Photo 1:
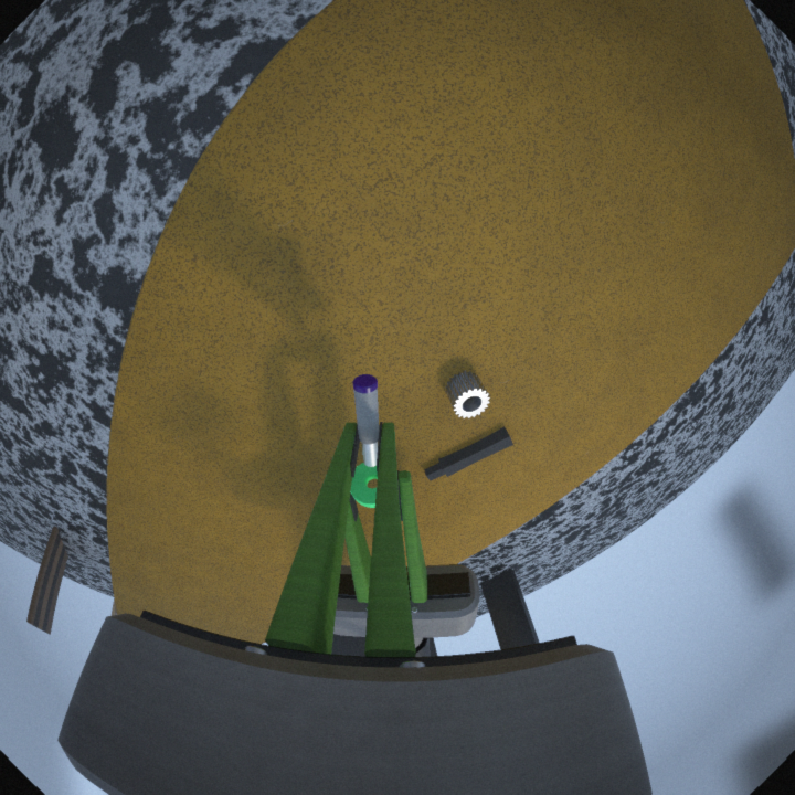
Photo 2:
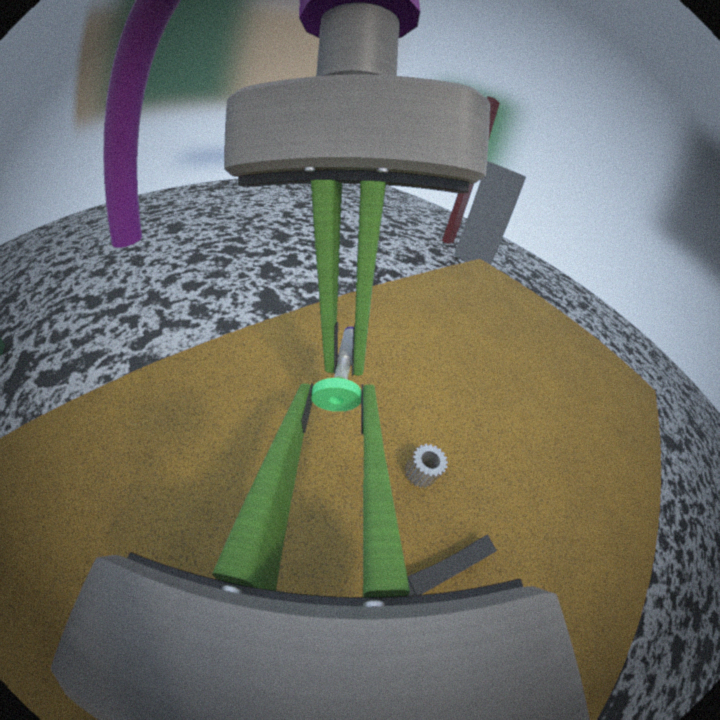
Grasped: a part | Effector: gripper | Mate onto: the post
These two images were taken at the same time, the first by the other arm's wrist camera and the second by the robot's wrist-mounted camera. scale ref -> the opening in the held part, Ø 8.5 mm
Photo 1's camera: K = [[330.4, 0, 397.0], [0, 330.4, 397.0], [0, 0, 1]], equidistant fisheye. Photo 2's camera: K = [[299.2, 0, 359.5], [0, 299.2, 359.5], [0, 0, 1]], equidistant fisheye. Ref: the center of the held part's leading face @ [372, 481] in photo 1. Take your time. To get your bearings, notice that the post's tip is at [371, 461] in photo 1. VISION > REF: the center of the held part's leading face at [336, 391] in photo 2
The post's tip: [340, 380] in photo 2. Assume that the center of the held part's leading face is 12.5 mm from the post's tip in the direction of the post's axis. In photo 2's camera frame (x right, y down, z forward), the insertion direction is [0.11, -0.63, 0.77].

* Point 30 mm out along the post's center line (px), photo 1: [374, 493]
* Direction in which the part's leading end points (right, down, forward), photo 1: [-0.10, -0.62, -0.78]
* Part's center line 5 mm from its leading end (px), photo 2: [336, 399]
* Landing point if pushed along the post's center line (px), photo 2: [340, 376]
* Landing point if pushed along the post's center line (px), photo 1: [371, 466]
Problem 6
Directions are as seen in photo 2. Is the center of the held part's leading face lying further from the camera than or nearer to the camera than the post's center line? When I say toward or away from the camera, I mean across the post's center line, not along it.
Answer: Nearer
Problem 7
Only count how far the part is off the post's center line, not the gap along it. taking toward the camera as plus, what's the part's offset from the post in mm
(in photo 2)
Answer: +4.0 mm
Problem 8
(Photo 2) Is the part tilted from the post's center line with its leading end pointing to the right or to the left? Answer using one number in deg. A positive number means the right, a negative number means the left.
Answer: -8.0
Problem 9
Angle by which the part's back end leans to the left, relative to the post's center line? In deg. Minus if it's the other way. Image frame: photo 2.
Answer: -8.0
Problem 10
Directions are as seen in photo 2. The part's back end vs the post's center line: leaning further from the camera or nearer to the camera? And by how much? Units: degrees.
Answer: 12.4° further
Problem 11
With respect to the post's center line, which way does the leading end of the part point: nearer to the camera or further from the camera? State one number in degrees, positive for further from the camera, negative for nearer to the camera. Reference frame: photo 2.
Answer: -12.4
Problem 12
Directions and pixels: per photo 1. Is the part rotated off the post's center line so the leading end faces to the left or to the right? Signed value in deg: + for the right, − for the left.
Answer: -7.3
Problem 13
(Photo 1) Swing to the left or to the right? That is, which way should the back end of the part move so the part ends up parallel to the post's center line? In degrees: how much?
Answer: 7.3° left
